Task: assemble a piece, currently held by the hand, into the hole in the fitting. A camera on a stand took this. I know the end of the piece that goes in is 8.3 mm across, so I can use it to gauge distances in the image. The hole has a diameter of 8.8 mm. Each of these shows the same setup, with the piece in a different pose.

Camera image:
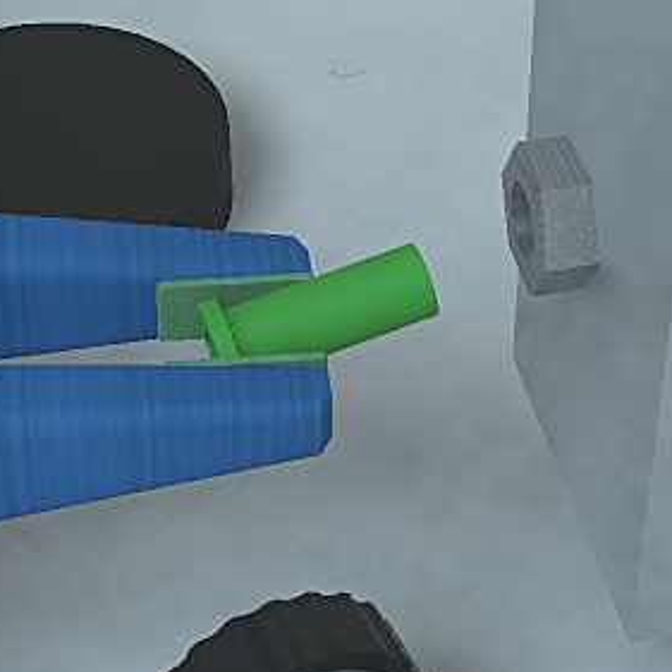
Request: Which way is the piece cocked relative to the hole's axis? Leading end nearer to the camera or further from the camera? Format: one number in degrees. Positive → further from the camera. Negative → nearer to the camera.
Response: 0

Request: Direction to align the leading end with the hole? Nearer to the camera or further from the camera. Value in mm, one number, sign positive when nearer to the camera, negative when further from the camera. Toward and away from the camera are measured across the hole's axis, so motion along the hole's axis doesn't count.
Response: -2.1
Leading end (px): (423, 279)
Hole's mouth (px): (521, 220)

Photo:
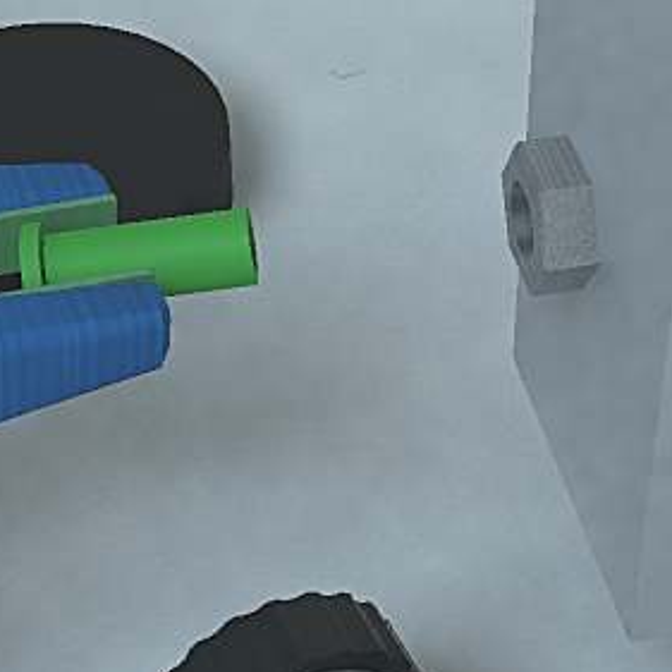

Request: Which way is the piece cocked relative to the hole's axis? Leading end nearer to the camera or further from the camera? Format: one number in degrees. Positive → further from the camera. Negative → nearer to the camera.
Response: -12

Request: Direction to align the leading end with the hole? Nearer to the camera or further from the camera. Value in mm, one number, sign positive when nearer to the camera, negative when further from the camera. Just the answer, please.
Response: -1.2
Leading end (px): (252, 246)
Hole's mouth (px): (521, 220)

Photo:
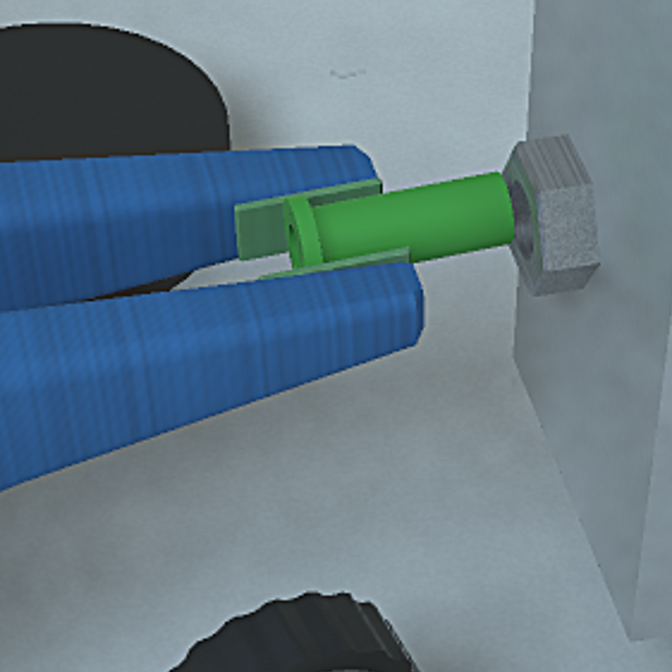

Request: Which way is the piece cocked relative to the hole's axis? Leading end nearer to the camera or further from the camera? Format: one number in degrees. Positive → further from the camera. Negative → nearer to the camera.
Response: 0

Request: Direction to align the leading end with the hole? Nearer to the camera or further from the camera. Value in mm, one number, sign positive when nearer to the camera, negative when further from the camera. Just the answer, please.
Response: 6.4
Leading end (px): (503, 207)
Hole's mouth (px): (521, 220)

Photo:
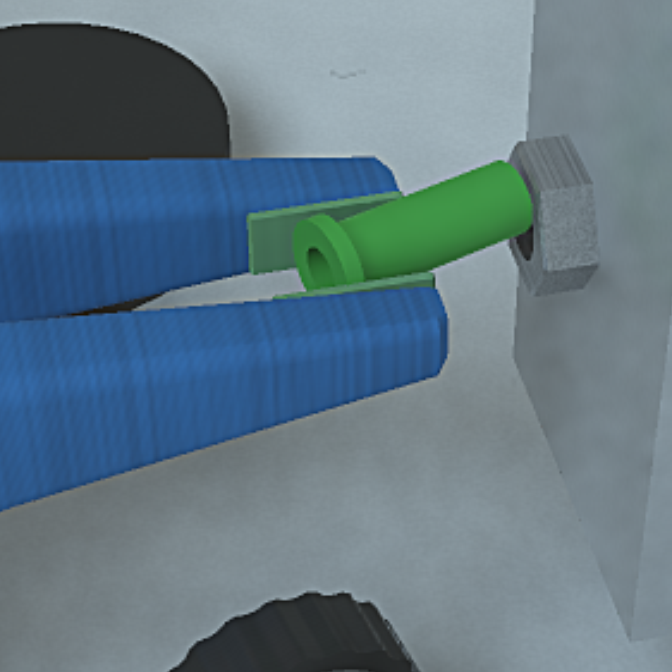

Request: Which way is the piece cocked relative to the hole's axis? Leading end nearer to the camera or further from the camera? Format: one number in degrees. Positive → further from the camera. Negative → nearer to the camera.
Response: 16

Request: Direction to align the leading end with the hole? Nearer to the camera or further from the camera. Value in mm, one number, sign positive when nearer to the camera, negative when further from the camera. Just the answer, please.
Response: -2.4
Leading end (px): (509, 196)
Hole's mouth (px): (521, 220)

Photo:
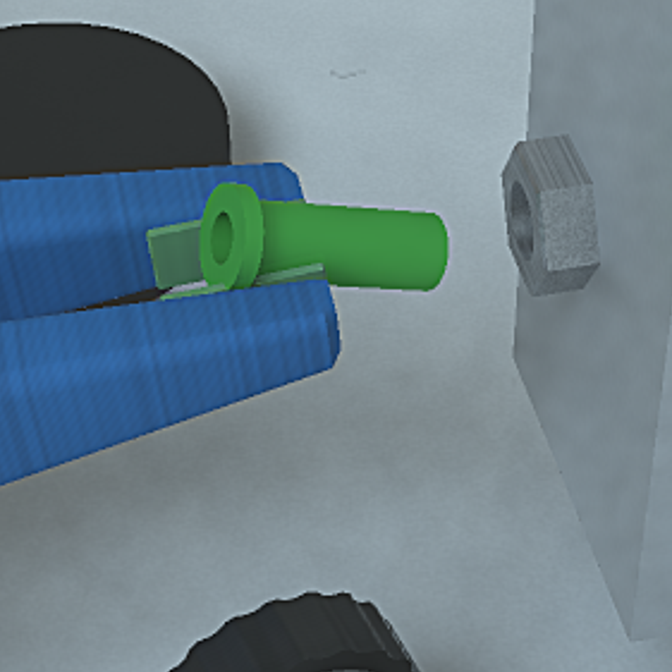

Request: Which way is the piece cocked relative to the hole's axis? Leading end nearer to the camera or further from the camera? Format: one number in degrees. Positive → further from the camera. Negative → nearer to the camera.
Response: 18

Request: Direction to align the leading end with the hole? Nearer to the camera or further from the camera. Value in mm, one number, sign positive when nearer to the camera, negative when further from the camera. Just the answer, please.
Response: -5.9
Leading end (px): (428, 252)
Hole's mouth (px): (521, 220)

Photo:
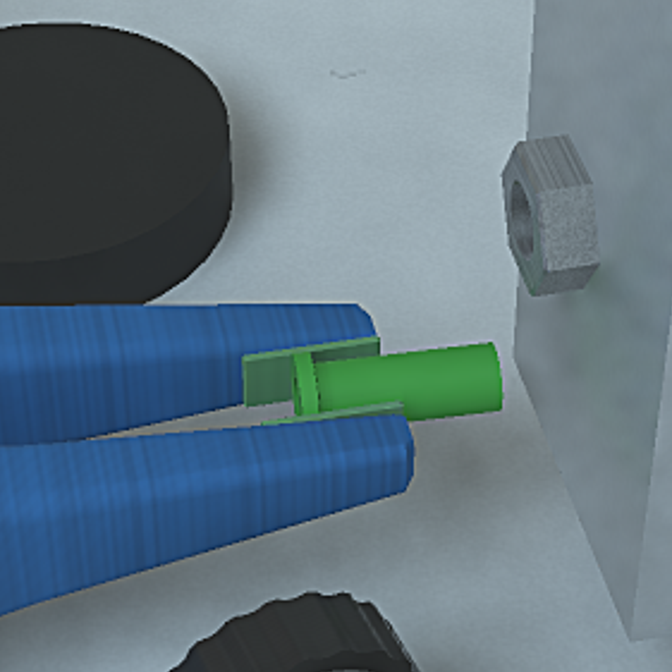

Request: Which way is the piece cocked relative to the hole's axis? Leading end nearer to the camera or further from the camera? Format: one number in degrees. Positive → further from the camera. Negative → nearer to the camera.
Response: -3

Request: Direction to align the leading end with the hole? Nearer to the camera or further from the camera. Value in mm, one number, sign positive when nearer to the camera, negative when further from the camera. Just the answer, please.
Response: 23.4
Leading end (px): (495, 376)
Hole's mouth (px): (521, 220)

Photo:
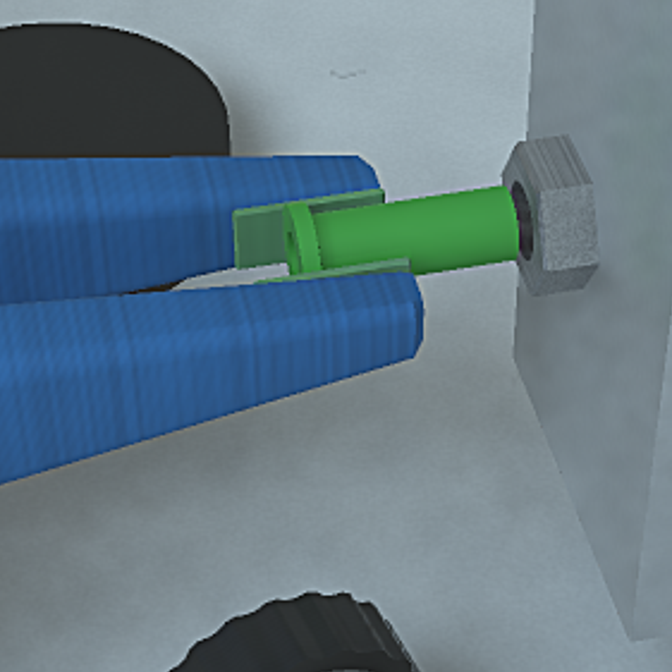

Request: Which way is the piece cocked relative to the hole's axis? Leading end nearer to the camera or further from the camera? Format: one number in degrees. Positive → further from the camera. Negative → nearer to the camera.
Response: 0

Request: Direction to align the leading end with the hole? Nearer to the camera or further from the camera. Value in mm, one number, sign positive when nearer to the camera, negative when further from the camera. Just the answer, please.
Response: 0.0
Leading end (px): (508, 222)
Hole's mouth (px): (521, 220)

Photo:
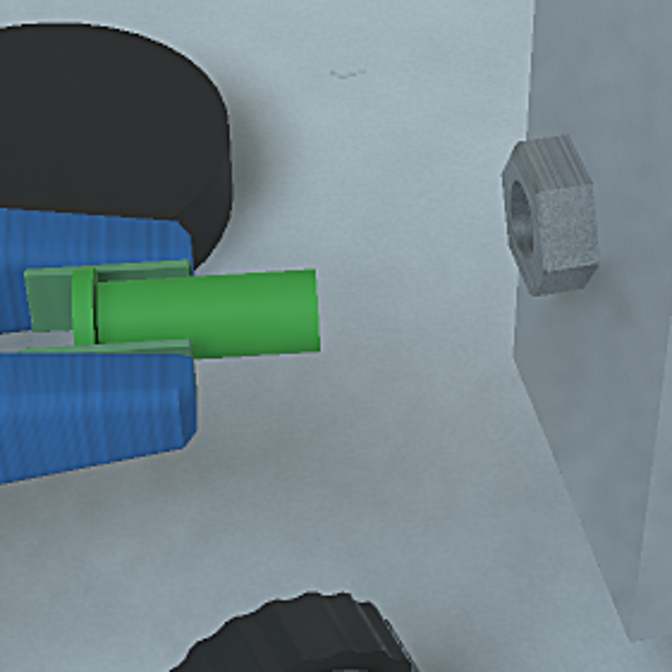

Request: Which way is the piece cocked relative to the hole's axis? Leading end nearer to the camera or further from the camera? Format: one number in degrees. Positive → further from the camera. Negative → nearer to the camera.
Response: -8

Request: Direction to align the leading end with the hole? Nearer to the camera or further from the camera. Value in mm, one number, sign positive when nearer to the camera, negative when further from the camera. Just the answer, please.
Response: -16.3
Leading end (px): (317, 310)
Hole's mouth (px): (521, 220)
